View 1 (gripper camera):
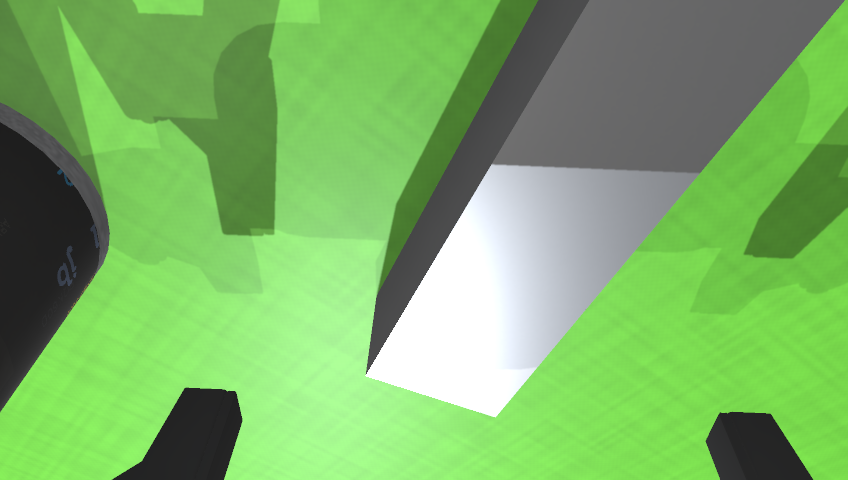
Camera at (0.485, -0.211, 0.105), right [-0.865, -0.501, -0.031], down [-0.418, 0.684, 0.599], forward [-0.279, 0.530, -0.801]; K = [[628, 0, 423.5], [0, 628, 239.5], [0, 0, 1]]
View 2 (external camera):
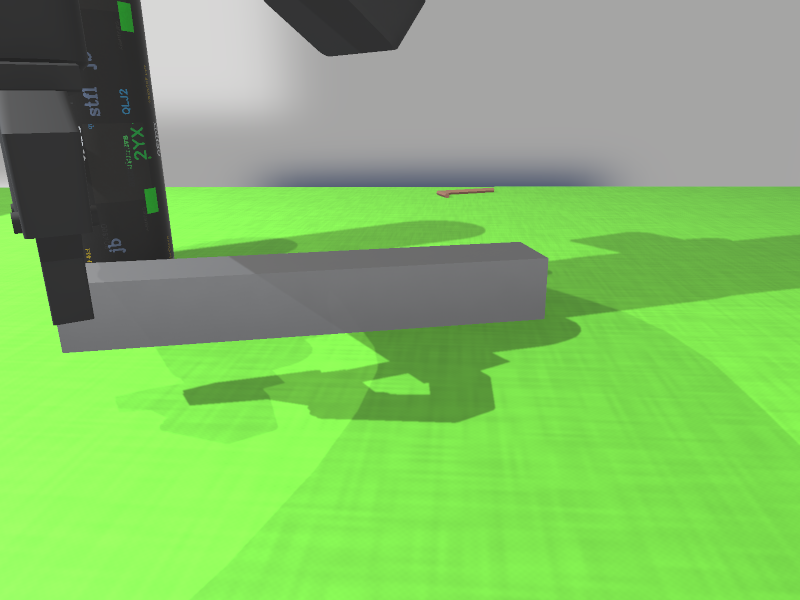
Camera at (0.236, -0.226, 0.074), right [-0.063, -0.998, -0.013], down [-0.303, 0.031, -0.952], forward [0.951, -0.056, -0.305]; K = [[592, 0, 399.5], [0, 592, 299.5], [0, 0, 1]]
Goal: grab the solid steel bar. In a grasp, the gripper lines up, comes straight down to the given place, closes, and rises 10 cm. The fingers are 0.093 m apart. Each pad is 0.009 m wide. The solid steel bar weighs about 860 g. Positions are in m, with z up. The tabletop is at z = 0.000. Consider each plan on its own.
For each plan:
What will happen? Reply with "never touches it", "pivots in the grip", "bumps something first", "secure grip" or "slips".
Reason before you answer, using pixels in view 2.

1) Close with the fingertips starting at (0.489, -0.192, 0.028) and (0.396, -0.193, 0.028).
Open fingertips: (284, 225) and (248, 287)
Their height above the table: 0.028 m
Way in: clear.
Between the pads: nothing. They close 0.005 m short of it.
Answer: never touches it

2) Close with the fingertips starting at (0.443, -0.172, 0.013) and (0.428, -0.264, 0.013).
Open fingertips: (216, 291) and (478, 296)
Their height above the table: 0.013 m
Way in: a finger hits the solid steel bar at (204, 269).
Answer: bumps something first

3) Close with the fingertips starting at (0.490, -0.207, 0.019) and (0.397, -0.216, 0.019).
Open fingertips: (322, 246) and (332, 315)
Their height above the table: 0.019 m
Way in: clear.
The fingers overlap it by 0.005 m from their tips.
Width at the pads: 0.028 m
Once gripped, the pads press on it head-on.
Weight: about 860 g
Center of mass: (315, 291), 0.004 m horizontally from the middle of where it's gripped
The pads can hold that.
Answer: secure grip
